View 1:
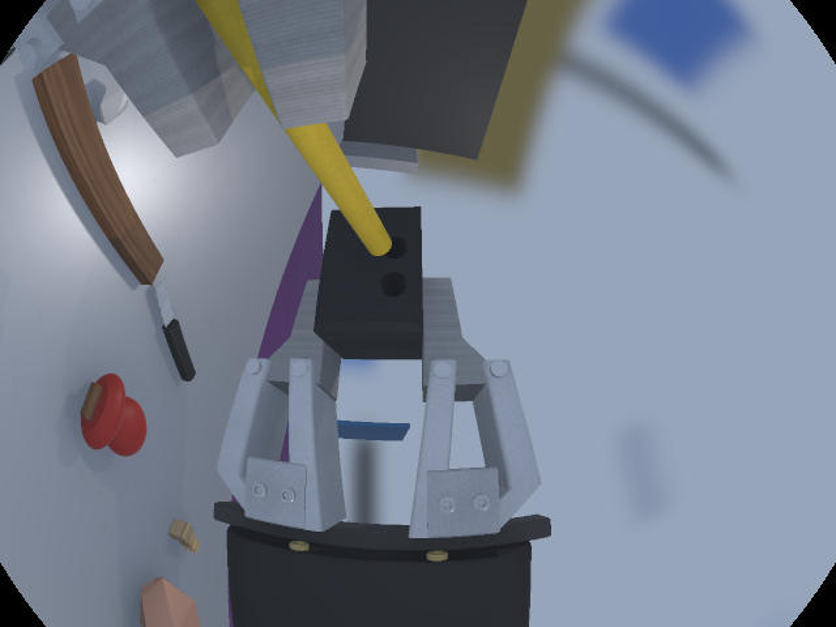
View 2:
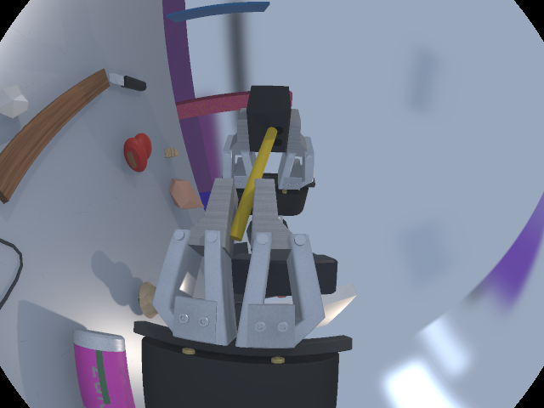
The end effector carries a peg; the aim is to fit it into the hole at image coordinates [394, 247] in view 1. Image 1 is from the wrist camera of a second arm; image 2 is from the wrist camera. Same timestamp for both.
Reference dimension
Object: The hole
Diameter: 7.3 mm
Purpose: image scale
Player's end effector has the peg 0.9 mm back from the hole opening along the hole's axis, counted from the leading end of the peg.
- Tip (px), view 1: (379,245)
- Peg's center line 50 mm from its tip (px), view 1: (282,89)
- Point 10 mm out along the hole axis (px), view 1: (391,225)
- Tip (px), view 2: (272,131)
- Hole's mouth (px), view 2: (278,130)
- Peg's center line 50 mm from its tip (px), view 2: (250,192)
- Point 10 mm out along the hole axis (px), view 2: (278,140)
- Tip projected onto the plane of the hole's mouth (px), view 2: (272,130)
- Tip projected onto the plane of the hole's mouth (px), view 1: (380,247)
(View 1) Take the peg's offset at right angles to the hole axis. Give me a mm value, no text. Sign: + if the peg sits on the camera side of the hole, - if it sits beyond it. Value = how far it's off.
-1
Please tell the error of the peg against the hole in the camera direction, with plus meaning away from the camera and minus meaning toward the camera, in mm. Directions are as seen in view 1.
+1 mm
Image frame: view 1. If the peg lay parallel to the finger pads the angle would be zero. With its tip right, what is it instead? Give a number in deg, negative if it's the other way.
12.6
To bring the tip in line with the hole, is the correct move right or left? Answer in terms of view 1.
Right
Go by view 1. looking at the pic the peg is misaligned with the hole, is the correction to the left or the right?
to the right
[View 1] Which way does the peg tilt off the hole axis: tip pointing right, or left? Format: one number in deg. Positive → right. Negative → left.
12.5
